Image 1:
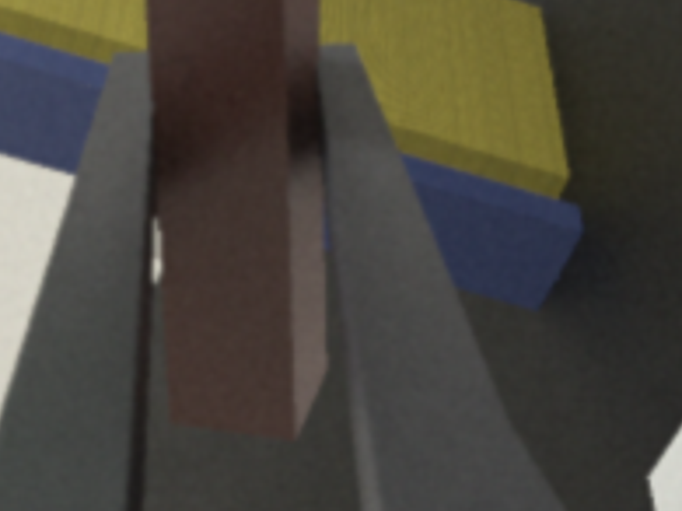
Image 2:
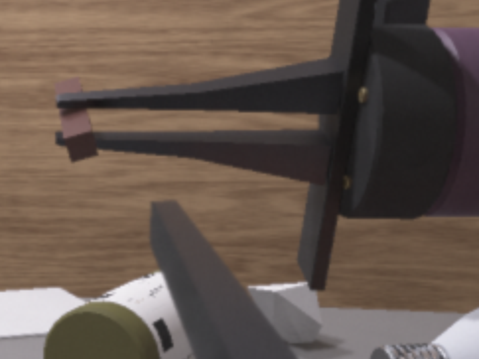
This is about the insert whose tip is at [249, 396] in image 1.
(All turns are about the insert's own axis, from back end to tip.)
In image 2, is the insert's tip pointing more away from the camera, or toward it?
toward

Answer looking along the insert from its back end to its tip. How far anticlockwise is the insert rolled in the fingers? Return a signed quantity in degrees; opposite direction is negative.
-17

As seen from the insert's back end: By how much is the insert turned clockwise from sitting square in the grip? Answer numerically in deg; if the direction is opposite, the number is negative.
17
